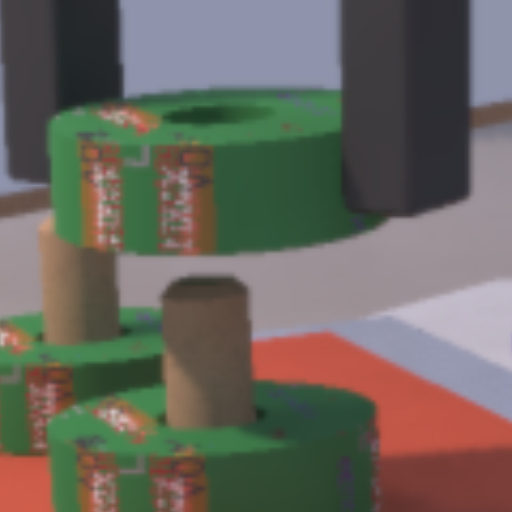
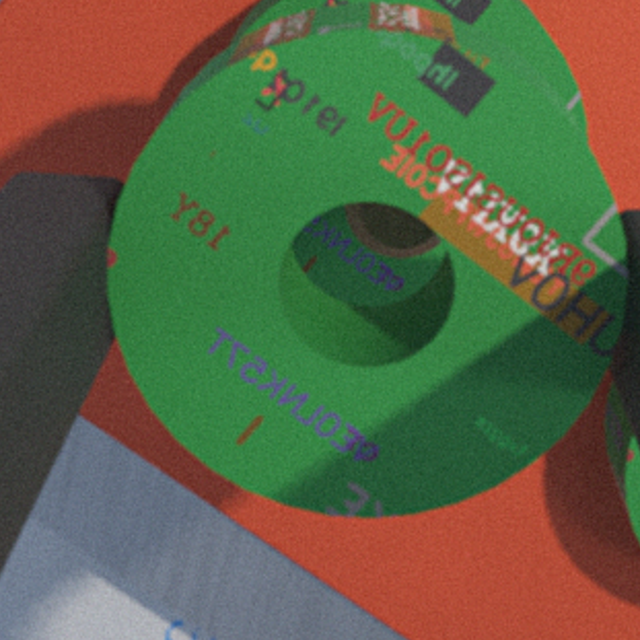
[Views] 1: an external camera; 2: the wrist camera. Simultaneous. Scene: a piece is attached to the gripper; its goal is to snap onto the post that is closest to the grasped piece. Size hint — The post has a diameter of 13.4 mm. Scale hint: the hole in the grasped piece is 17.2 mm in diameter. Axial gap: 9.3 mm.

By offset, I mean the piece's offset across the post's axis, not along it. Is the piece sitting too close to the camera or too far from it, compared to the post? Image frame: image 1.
Too close
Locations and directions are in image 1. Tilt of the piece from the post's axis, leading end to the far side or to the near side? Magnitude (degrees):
2 degrees to the far side
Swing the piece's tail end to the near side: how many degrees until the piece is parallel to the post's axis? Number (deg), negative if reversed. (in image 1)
-2
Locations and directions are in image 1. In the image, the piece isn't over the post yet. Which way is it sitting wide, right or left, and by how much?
Right, 3.1 mm
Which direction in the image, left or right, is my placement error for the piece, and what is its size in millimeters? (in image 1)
Right, 3.1 mm
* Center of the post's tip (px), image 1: (204, 280)
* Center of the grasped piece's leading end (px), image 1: (221, 221)
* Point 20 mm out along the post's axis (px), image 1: (197, 148)
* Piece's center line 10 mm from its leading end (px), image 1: (219, 155)
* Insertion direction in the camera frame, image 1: [0.09, 0.96, 0.28]
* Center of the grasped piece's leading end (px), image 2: (369, 232)
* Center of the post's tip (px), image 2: (402, 209)
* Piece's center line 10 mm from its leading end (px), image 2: (367, 264)
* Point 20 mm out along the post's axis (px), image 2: (411, 273)
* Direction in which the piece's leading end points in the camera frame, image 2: [0.01, -0.25, 0.97]
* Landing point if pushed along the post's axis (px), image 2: (367, 204)
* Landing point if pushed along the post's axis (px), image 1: (224, 282)
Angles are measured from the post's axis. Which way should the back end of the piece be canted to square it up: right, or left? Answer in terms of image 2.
It should be canted right.
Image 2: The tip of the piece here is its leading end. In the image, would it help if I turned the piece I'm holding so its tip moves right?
No
